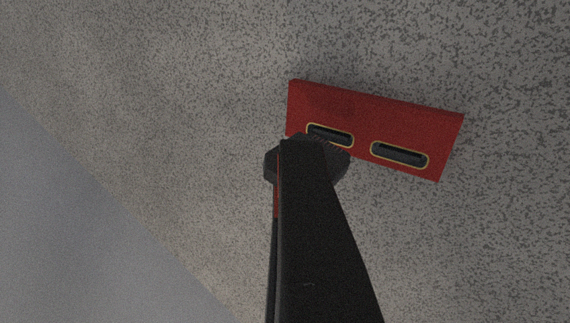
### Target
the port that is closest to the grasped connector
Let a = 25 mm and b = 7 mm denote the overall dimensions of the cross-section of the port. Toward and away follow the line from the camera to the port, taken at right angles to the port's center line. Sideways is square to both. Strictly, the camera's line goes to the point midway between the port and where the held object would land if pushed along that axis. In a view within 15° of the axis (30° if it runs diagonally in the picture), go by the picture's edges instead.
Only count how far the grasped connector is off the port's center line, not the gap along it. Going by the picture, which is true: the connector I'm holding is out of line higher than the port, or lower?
lower
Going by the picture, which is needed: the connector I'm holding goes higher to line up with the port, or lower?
higher
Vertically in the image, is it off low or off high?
Low
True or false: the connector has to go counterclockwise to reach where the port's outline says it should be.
True.
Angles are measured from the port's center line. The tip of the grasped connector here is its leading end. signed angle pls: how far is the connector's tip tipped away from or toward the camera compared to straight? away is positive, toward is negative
-5°
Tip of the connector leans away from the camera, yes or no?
No
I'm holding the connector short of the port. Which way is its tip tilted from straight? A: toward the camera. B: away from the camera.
A
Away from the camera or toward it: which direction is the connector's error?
Toward the camera.
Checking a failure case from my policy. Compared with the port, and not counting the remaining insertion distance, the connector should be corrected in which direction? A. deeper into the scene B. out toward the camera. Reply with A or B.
A
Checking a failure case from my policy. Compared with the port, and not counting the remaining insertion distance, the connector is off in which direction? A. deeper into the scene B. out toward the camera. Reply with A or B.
B
